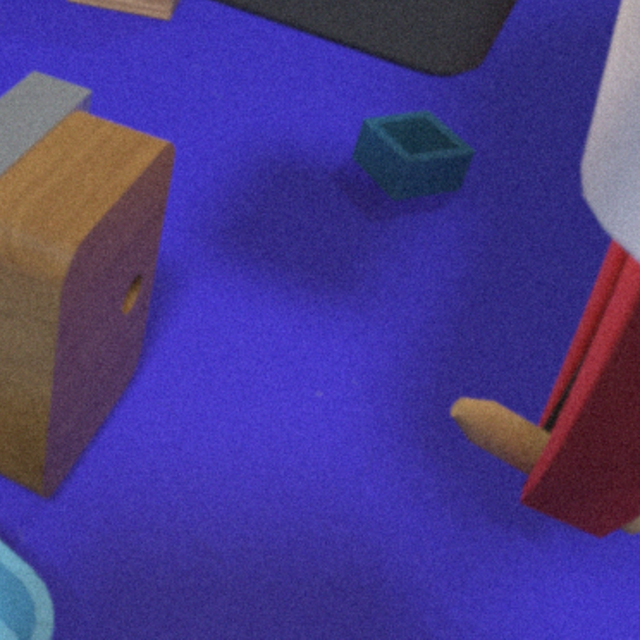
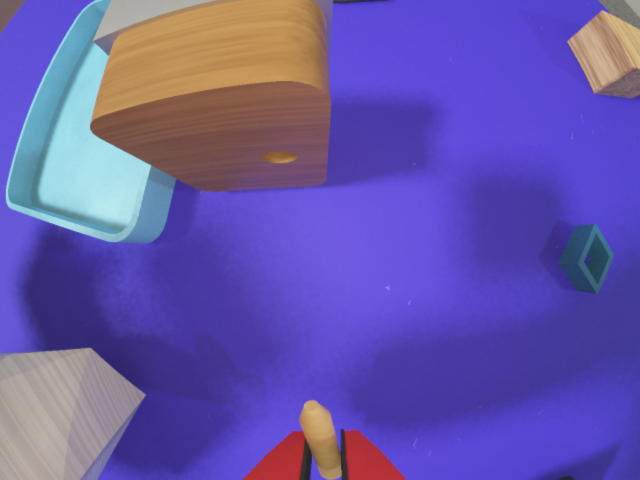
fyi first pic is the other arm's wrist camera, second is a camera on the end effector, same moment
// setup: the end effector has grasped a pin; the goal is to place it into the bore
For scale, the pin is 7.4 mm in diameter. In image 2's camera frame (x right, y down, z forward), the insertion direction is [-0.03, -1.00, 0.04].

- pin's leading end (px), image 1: (457, 407)
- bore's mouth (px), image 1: (132, 293)
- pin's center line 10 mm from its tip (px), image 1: (513, 439)
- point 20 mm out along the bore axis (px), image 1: (240, 338)
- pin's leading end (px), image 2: (311, 405)
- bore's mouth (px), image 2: (279, 157)
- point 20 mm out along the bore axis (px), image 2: (280, 251)
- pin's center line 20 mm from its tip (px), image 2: (325, 450)
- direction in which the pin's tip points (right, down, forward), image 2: [-0.17, -0.95, -0.28]
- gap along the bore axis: 54.7 mm
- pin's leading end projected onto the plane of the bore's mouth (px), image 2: (301, 156)
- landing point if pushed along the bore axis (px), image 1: (144, 279)

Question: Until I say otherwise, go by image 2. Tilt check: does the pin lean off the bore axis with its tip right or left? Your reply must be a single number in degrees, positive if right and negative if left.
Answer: -10

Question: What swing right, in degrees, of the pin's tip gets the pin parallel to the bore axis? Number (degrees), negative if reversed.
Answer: 10

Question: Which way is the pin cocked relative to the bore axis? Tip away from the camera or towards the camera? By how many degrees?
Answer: 18° towards

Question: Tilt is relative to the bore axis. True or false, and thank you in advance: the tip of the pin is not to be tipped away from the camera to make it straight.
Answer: False

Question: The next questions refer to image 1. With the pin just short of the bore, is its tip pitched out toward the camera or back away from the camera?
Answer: Out toward the camera

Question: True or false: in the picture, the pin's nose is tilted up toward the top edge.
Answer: True
